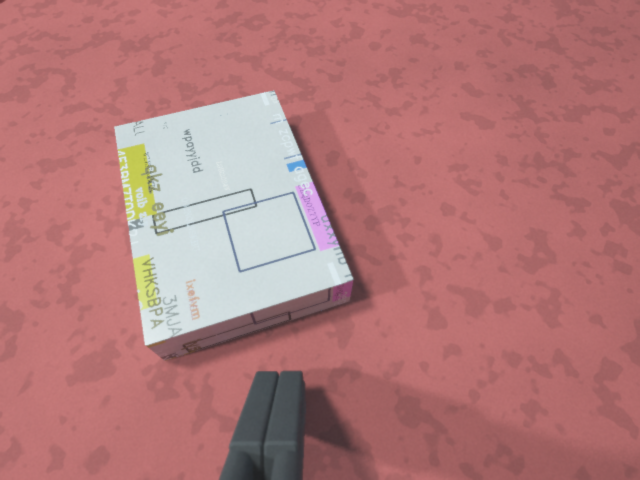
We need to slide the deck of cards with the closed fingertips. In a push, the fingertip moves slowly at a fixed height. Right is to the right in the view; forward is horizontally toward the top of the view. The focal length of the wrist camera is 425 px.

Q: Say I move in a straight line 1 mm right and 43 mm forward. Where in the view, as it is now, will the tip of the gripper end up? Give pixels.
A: (288, 259)

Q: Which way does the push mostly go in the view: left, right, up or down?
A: up

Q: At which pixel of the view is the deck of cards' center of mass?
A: (226, 209)

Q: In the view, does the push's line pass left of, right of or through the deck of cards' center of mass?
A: Right of it

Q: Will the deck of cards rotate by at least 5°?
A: Yes.

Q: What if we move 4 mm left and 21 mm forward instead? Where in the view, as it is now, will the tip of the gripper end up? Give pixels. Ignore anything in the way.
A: (270, 323)
